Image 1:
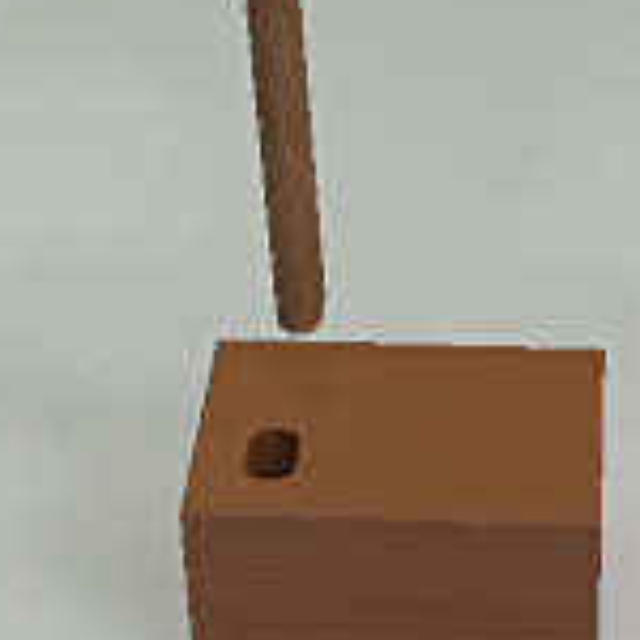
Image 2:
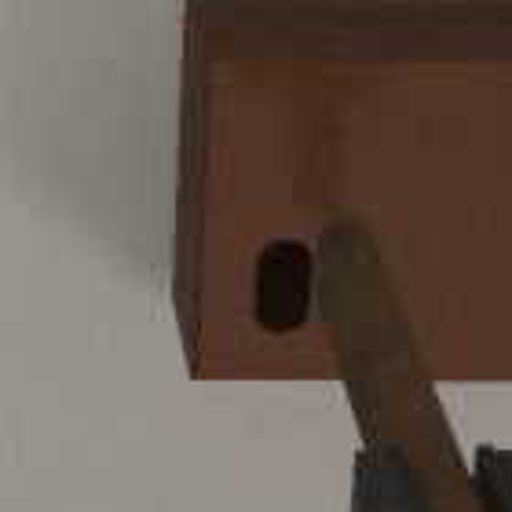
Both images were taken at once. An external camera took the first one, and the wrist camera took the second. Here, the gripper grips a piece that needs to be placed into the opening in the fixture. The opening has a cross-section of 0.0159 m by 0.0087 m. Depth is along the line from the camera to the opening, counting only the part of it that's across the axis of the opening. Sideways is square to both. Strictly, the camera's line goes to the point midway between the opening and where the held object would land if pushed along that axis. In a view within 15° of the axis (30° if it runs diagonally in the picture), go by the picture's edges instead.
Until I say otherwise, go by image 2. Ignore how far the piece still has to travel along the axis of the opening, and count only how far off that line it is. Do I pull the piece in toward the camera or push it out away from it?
Push it out away from the camera, 9.7 mm.
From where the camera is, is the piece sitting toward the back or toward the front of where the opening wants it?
front
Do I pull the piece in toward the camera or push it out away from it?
Push it out away from the camera, 9.7 mm.
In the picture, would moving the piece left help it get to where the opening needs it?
Yes
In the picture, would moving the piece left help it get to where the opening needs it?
Yes
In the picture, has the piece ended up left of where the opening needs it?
No
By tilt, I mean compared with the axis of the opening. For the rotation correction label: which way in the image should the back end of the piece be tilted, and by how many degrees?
Right, 2°
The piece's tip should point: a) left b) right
a
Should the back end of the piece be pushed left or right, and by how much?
Right, 2°
